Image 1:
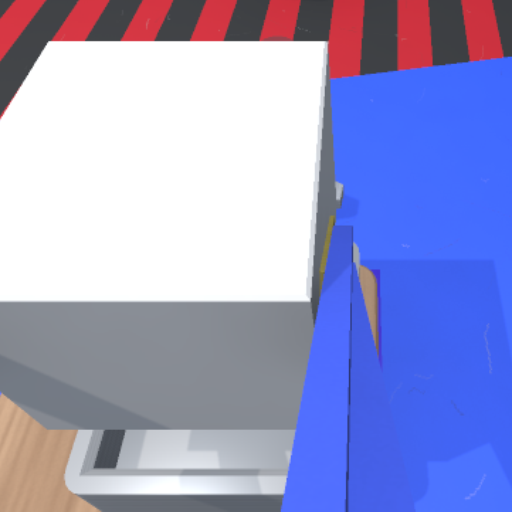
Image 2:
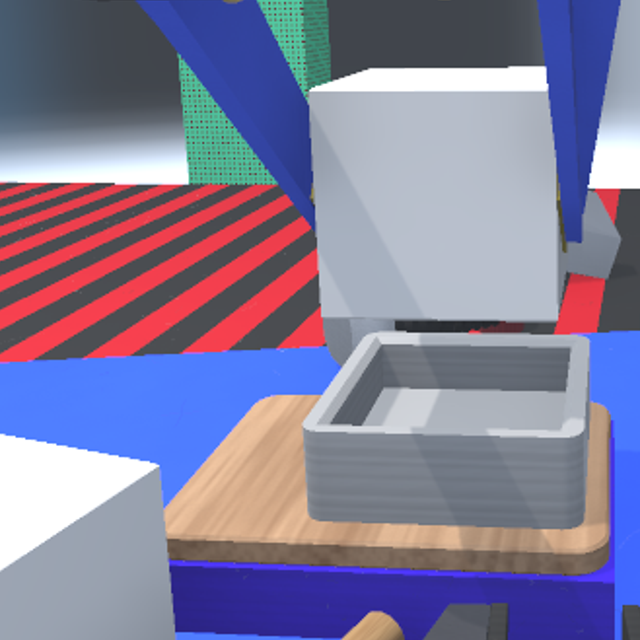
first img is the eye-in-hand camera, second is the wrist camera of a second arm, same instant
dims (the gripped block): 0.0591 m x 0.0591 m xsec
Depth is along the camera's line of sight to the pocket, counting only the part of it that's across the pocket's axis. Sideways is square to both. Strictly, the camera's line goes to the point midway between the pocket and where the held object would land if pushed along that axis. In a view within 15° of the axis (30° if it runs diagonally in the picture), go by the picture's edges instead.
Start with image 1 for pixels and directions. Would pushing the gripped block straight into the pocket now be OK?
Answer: Yes. It's lined up and straight, so push it straight in.
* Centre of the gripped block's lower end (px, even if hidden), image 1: (213, 300)
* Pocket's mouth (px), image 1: (231, 346)
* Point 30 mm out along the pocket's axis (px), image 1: (211, 294)
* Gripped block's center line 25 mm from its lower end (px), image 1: (191, 245)
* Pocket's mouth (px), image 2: (460, 377)
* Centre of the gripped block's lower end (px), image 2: (457, 285)
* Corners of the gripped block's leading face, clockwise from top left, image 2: (379, 256), (566, 258), (555, 322), (325, 318)
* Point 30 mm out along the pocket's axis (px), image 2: (457, 275)
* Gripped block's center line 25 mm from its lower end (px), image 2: (454, 197)
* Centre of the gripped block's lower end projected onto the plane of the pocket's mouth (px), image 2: (460, 377)
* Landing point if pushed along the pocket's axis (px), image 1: (231, 346)
